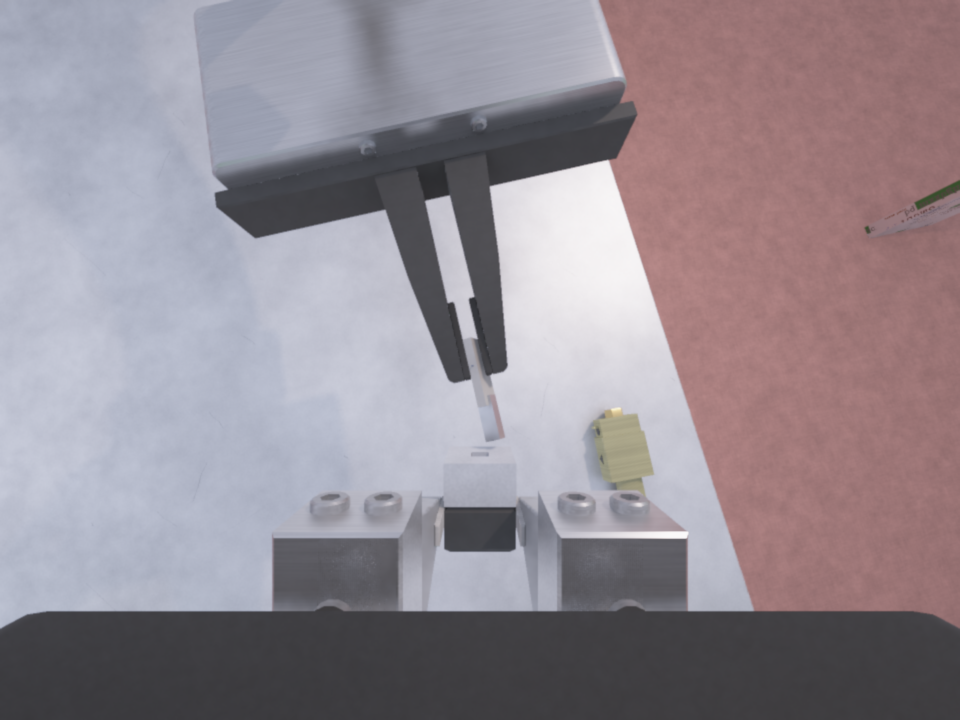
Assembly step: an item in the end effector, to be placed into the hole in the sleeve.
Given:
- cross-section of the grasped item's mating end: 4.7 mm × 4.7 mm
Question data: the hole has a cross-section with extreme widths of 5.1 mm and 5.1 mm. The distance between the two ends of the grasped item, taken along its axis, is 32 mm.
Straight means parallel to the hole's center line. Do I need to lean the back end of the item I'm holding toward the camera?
Yes.
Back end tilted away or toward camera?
away
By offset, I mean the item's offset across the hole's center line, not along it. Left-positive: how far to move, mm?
4.6 mm
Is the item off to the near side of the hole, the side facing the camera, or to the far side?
far
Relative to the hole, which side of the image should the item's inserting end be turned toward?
Left
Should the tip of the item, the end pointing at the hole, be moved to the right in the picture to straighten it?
No
